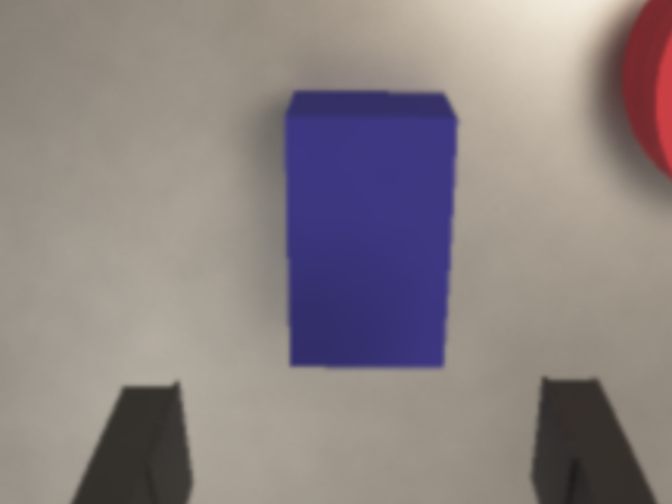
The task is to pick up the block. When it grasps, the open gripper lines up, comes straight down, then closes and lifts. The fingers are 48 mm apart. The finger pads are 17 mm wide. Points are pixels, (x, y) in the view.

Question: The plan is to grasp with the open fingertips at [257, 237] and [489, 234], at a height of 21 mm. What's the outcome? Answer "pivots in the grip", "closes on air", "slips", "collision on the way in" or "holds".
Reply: holds
